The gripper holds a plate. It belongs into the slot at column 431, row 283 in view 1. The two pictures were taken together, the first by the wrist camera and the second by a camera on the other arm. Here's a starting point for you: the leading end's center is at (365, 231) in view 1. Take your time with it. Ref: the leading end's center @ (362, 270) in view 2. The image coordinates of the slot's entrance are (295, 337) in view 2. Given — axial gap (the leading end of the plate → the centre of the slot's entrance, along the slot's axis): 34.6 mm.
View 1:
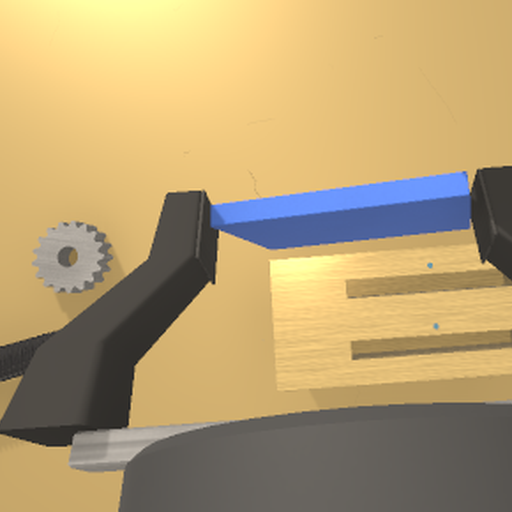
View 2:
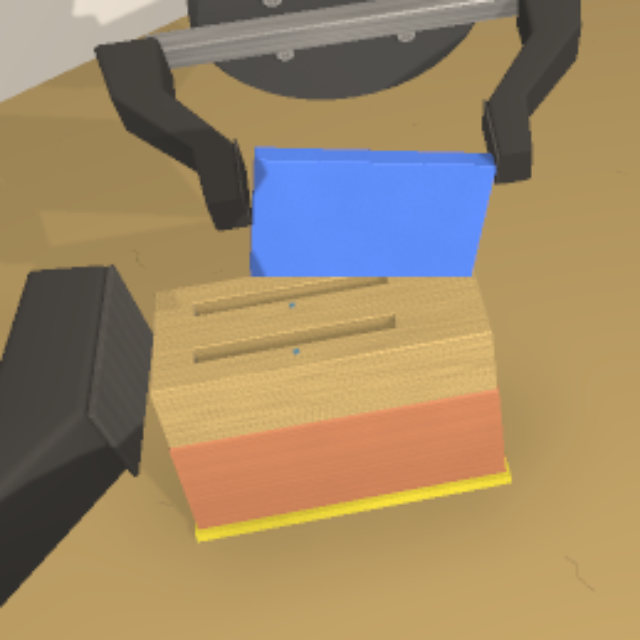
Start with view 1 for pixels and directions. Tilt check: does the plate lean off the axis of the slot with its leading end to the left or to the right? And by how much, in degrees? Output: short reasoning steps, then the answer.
Leading end at (365, 231)
30 mm back along its center line: (341, 209)
If it were straight, that would be at (370, 219)
The difference has a component of 29.2 px to the left
At about 4.21 px/mm, that's 29.2 / 4.21 = 6.9 mm
Its tail end leans asin(6.9 / 30) = 13° that way, so its leading end points to the right
So: right, 13 degrees

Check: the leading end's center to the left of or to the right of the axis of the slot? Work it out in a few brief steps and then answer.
Leading end at (365, 231), slot at (431, 283)
Gap along the axis ≈ 34.6 mm
Pushed straight in, it lands at (362, 240)
Its miss has a component of 68.8 px to the left
Scale that way ≈ 2.79 px/mm
Offset = 68.8 / 2.79 = 24.7 mm
So: left

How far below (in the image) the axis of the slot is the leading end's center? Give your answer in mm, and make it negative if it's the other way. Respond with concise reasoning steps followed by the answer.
Leading end at (365, 231), slot at (431, 283)
Gap along the axis ≈ 34.6 mm
Pushed straight in, it lands at (362, 240)
Its miss has a component of 42.8 px toward the top of the picture
Scale that way ≈ 2.79 px/mm
Offset = 42.8 / 2.79 = 15.3 mm
So: -15.3
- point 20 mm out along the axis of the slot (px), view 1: (442, 283)
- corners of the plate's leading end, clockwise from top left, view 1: (270, 233), (468, 210), (470, 229), (271, 250)
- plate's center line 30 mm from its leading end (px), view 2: (373, 184)
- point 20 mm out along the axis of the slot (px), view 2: (282, 287)
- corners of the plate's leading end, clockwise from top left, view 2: (249, 263), (467, 264), (471, 277), (250, 277)
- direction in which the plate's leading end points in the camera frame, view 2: [-0.17, 0.70, 0.70]
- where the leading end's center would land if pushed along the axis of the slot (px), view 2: (379, 362)

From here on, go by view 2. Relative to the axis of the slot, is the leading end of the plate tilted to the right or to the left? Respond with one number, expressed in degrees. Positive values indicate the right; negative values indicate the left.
-13

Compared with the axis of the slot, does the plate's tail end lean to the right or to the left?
right
